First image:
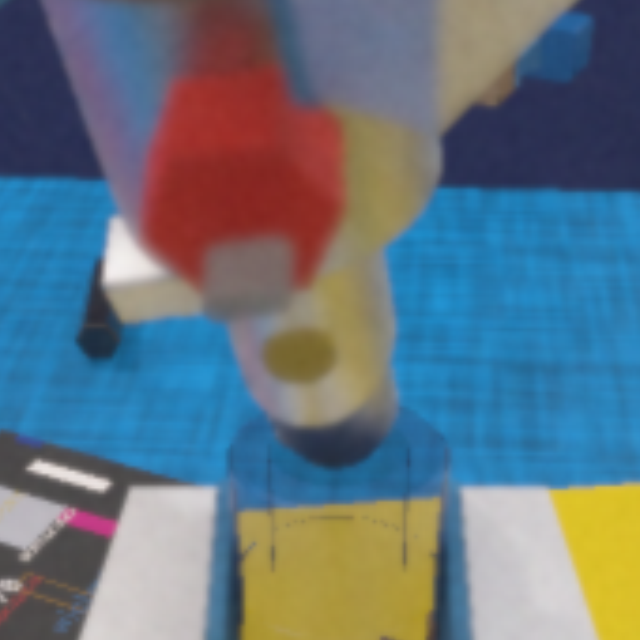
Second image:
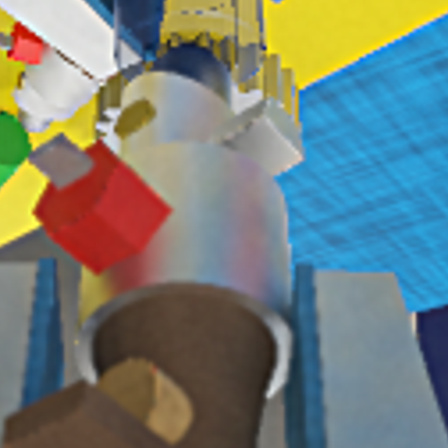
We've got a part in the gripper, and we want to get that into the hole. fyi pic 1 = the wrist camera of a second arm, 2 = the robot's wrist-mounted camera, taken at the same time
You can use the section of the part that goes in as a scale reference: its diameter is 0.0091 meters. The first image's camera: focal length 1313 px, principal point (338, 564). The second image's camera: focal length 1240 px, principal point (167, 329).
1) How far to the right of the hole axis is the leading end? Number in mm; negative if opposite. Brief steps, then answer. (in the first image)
Leading end at (340, 434), hole at (338, 448)
Gap along the axis ≈ 1.2 mm
Pushed straight in, it lands at (340, 448)
Its miss has a component of 1.5 px right
Scale that way ≈ 13.66 px/mm
Offset = 1.5 / 13.66 = 0.1 mm
Final answer: 0.1
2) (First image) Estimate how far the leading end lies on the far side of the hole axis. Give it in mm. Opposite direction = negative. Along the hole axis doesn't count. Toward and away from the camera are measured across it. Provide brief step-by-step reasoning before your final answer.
The first image: leading end at (340, 434), hole at (338, 448)
The second image: leading end at (189, 68), hole at (190, 58)
Let g be the gap along the axis, d the offset away from the first image's camera, and s the offset to the right in the first image
s ≈ 0.1 mm
In the first image it looks 1.0 mm out along the axis: 0.85 g + 0.52 d = 1.0
In the second image it looks -0.1 mm across the axis (right is positive): 0.58 d - 0.81 s = -0.1
Solving: g = 1.2 mm, d = 0.0 mm
Final answer: 0.0
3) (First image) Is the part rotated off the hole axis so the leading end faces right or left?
Right
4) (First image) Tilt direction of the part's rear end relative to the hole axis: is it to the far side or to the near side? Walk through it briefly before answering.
If it were straight, the part would be seen about 59° from end-on
It's seen about 43° from end-on
Its rear end leans 59 - 43 = 16° to the near side, so its leading end points to the far side
Final answer: Near side
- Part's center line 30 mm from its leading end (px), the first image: (252, 65)
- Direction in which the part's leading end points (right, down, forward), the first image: [0.16, 0.59, 0.79]
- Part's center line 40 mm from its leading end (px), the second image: (184, 361)
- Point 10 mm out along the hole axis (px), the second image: (193, 140)
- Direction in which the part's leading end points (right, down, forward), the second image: [0.02, -0.76, 0.65]
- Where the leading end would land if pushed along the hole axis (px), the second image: (188, 58)
